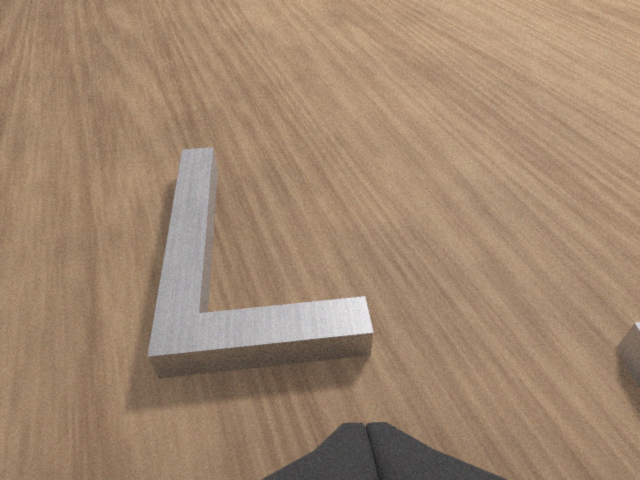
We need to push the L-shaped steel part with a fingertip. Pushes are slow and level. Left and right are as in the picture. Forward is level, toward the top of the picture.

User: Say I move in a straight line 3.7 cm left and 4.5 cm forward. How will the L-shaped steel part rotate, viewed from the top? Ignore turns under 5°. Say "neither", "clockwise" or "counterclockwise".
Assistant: neither

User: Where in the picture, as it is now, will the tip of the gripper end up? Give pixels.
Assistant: (248, 315)

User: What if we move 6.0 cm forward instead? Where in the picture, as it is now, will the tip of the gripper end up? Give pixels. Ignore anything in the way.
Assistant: (354, 279)

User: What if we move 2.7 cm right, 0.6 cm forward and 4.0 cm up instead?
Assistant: (492, 345)
